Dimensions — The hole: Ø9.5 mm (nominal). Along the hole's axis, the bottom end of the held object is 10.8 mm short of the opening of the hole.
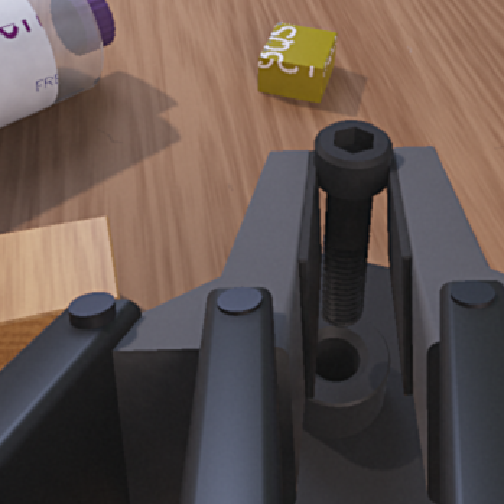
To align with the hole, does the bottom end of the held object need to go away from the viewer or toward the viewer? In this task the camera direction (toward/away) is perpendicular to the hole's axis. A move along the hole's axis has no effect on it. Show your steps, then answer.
Lower end at (341, 311), hole at (335, 354)
Gap along the axis ≈ 10.8 mm
Pushed straight in, it lands at (335, 348)
Its miss has a component of 5.8 px away from the viewer
Scale that way ≈ 4.59 px/mm
Offset = 5.8 / 4.59 = 1.3 mm
Answer: toward
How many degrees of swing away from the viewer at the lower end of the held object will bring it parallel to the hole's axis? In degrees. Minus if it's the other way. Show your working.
If it were straight, the held object would be seen about 39° from end-on
It's seen about 41° from end-on
Its rear end leans 41 - 39 = 2° away from the viewer, so its lower end points toward the viewer
Answer: 2
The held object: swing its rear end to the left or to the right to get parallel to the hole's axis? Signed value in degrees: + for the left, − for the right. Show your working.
Lower end at (341, 311)
30 mm back along its center line: (350, 182)
If it were straight, that would be at (358, 189)
The difference has a component of 8.3 px to the left
At about 6.19 px/mm, that's 8.3 / 6.19 = 1.3 mm
Its rear end leans asin(1.3 / 30) = 2° that way, so its lower end points to the right
Answer: -2
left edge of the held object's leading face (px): (320, 308)
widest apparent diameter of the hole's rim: 50 px
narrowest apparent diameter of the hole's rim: 44 px
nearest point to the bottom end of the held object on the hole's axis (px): (341, 316)
